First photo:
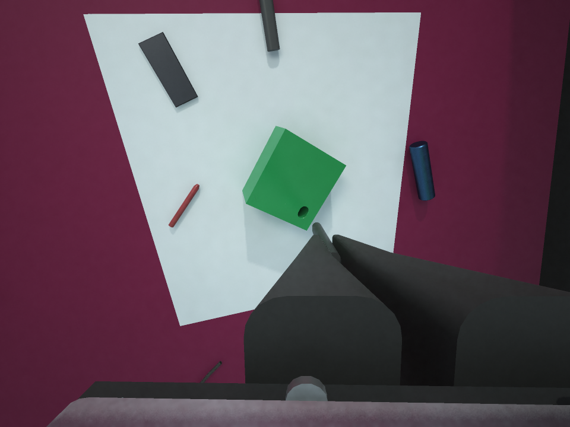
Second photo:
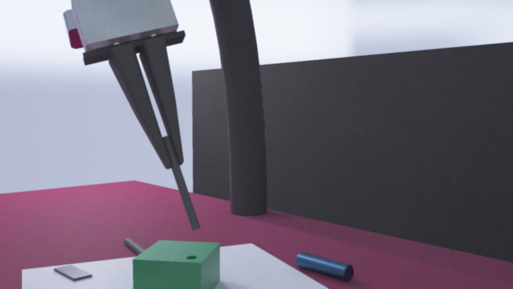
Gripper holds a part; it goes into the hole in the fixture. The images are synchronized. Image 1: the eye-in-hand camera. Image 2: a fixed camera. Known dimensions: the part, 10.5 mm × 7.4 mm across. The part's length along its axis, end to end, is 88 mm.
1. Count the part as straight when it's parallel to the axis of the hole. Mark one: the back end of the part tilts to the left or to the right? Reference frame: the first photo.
left
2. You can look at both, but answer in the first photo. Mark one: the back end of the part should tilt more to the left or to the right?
right
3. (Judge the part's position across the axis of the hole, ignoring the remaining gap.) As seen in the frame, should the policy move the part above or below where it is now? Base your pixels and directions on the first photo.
Above
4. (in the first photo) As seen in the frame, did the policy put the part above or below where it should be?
Below
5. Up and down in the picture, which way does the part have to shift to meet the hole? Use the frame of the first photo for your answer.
Up
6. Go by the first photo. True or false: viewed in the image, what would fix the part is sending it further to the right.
False
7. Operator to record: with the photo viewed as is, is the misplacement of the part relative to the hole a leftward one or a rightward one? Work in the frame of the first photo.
Rightward
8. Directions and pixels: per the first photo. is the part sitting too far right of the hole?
yes
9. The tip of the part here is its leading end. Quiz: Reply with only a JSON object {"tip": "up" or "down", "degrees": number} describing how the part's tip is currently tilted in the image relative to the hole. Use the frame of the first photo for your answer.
{"tip": "down", "degrees": 15}
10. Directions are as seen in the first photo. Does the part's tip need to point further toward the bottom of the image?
No
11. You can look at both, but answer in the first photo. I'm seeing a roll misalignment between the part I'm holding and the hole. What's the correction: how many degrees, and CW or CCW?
29° CW
